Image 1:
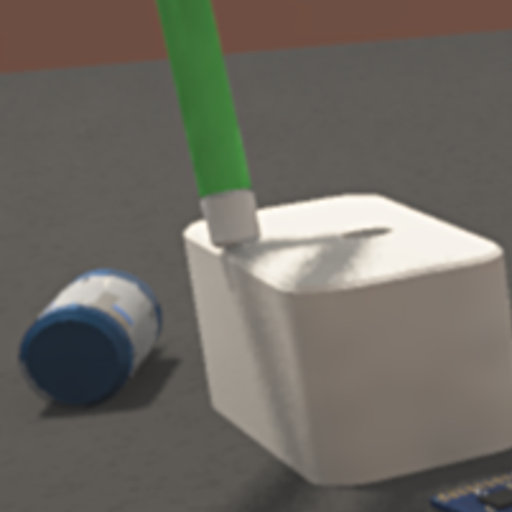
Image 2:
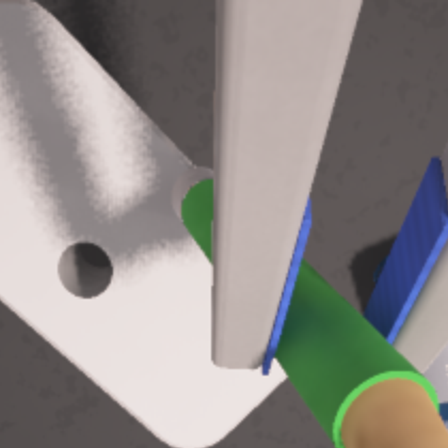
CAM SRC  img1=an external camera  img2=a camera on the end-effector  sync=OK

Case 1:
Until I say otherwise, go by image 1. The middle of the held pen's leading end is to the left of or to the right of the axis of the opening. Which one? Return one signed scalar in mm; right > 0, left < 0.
-27
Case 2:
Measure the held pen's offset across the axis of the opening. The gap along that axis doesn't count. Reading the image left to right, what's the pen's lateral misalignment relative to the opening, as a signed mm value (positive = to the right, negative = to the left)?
-27 mm
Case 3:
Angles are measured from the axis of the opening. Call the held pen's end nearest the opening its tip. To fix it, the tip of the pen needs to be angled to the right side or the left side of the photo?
It needs to be angled to the left side.
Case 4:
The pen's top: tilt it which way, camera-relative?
Toward the camera.
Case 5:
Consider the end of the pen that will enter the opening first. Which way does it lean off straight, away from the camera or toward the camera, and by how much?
Toward the camera, 13°
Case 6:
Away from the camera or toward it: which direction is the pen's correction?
Away from the camera.
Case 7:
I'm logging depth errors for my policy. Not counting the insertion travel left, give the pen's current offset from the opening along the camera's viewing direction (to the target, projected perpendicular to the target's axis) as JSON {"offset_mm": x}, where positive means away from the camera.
{"offset_mm": -1}
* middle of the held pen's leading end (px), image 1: (237, 244)
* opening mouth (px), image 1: (367, 232)
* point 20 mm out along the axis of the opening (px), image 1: (354, 142)
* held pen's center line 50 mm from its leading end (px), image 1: (185, 12)
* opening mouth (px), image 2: (85, 270)
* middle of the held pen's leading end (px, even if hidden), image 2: (197, 195)
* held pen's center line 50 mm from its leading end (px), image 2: (270, 283)
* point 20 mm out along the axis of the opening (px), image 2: (74, 289)
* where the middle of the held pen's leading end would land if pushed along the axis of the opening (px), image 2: (197, 194)
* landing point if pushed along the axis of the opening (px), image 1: (238, 249)
